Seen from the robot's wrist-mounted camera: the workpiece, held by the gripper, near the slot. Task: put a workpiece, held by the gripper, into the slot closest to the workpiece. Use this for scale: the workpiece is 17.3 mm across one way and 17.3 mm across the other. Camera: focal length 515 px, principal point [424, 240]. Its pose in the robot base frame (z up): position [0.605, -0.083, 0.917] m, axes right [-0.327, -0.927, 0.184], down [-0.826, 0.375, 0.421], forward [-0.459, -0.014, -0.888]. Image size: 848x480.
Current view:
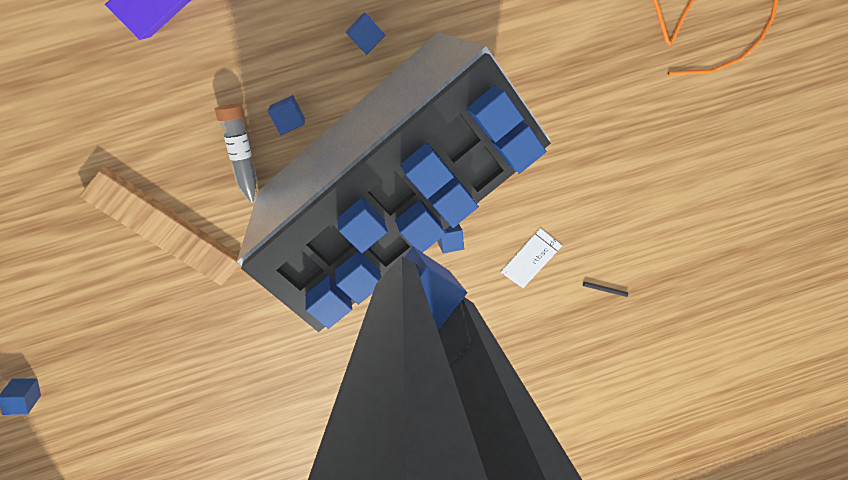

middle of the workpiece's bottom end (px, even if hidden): [417, 277]
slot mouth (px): [392, 193]
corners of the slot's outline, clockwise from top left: [367, 192], [394, 169], [416, 194], [390, 216]
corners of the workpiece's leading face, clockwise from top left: [412, 247], [448, 270], [421, 306], [385, 284]
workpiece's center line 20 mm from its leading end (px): [430, 299]
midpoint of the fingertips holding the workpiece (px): [425, 290]
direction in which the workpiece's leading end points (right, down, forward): [-0.23, -0.29, 0.93]
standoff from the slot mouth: 90.2 mm
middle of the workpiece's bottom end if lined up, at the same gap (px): [424, 278]
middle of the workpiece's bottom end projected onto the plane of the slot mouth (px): [386, 192]
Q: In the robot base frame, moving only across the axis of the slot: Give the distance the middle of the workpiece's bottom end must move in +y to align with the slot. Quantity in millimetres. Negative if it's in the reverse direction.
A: -2.4
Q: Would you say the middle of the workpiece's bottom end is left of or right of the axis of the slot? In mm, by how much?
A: left, 2.4 mm
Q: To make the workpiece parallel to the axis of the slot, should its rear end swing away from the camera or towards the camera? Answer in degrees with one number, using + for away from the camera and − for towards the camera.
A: 7
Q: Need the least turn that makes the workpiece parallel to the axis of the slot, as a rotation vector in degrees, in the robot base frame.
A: [-5, -6, 0]
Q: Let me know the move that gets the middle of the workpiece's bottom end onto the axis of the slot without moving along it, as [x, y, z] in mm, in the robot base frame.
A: [-1.7, -2.4, 0.0]
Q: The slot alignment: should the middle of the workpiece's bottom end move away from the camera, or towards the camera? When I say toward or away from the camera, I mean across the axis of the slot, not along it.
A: away
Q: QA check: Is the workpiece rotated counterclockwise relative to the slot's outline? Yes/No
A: Yes
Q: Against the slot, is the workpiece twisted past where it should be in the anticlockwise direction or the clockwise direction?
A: anticlockwise
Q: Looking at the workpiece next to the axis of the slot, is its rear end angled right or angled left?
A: right
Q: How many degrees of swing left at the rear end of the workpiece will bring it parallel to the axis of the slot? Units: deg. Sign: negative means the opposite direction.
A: 5
